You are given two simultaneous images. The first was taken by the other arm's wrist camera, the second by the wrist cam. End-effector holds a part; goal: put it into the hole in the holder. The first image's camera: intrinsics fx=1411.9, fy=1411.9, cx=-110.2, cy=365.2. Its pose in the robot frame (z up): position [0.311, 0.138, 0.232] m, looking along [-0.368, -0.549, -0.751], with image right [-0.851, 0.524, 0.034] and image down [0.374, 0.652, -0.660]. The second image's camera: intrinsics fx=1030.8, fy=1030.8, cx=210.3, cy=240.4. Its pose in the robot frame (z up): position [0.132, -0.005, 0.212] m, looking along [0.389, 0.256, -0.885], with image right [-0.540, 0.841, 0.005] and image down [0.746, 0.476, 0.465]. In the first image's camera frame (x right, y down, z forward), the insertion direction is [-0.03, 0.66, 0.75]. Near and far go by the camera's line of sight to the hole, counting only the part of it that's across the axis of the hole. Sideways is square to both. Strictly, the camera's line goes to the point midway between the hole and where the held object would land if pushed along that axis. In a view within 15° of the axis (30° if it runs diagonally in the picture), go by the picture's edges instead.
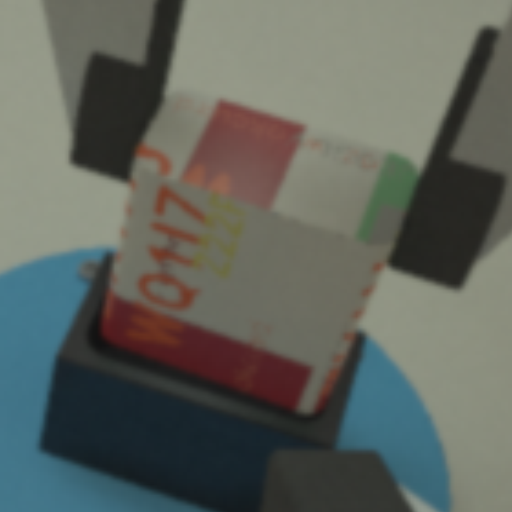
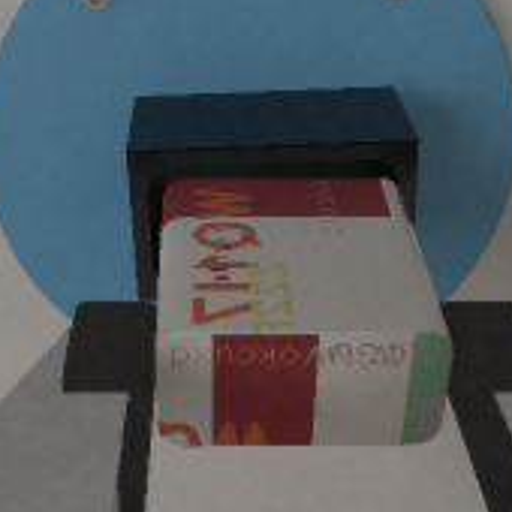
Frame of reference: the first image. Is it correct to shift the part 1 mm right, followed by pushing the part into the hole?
No. That move goes the wrong way. Tilt the part's back end 4° away from the camera, pivoting on its leading end. Roll it 2° counterclockwise, as seen from its back end. Shift the part 1 mm left. Then push it straight in.
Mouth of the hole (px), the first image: [214, 343]
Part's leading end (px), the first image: [223, 335]
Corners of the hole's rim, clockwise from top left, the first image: [117, 264], [347, 337], [320, 429], [77, 348]
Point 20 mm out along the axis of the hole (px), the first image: [242, 250]
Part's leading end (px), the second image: [280, 230]
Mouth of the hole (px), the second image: [273, 224]
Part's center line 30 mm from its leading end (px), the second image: [297, 355]
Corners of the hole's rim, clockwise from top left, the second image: [145, 168], [400, 158], [394, 278], [154, 286]
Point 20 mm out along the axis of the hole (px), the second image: [282, 291]
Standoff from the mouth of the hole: 2 mm
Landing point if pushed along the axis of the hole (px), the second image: [279, 224]
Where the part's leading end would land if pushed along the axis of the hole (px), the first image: [220, 345]
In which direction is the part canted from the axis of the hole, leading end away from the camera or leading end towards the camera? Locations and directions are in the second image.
Towards
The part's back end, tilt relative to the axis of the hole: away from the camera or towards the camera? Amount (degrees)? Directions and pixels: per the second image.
Away, 4°
